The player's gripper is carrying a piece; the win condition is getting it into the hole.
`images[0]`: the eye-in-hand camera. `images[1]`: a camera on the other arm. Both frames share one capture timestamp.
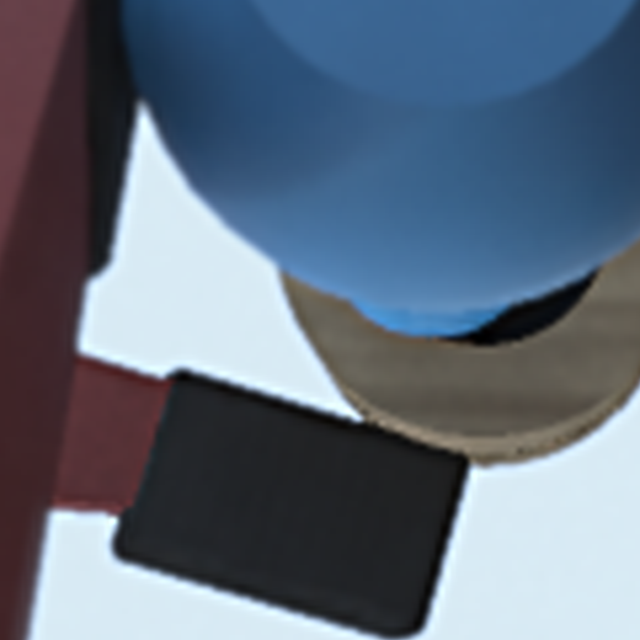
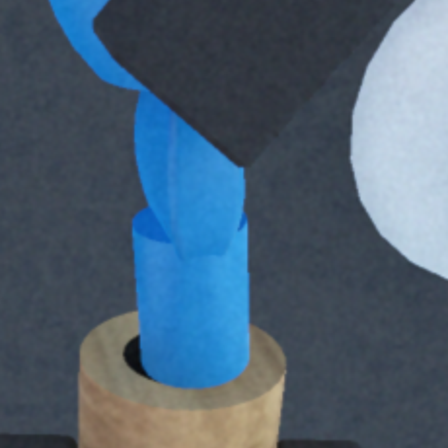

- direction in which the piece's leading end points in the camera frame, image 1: [-0.05, 0.35, 0.94]
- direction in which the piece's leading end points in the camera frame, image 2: [0.04, 0.84, 0.54]
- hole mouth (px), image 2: (183, 355)
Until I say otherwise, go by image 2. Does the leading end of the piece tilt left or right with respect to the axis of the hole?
right
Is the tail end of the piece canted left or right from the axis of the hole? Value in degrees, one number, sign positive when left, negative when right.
5.6
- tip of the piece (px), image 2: (195, 362)
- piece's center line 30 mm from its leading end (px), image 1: (438, 39)
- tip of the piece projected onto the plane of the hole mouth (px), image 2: (195, 367)
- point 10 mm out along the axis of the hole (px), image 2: (189, 252)
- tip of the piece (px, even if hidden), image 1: (431, 229)
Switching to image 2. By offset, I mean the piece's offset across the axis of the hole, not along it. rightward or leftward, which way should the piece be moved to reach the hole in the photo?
leftward
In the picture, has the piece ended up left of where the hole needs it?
No
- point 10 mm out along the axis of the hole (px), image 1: (483, 187)
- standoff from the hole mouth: 1 mm
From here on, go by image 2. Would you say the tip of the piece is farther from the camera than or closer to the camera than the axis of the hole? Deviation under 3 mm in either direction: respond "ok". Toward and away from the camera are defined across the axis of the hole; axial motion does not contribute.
ok
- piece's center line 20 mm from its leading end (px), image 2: (186, 141)
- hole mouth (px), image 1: (485, 219)
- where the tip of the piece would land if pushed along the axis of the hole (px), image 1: (432, 231)
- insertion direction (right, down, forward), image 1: [-0.02, 0.26, 0.96]
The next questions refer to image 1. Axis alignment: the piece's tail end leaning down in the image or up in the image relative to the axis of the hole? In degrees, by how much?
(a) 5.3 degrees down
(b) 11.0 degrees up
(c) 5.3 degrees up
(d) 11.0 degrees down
c
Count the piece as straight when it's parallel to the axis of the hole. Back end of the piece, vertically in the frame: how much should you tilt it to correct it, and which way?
5.3°, down
